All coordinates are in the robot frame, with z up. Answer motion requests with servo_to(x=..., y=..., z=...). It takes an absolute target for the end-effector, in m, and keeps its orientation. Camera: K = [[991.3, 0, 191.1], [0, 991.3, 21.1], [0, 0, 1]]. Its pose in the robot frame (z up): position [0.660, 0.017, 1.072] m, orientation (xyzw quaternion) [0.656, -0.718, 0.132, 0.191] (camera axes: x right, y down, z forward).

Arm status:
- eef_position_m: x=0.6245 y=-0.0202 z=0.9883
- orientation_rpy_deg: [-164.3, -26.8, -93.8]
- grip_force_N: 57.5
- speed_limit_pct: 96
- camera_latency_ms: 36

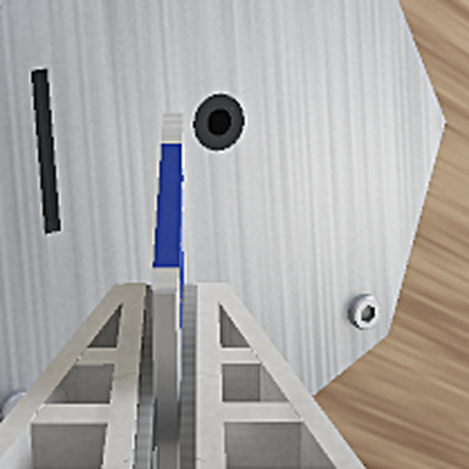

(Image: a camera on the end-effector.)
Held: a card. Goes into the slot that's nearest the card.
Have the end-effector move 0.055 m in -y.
servo_to(x=0.6245, y=-0.0752, z=0.9883)
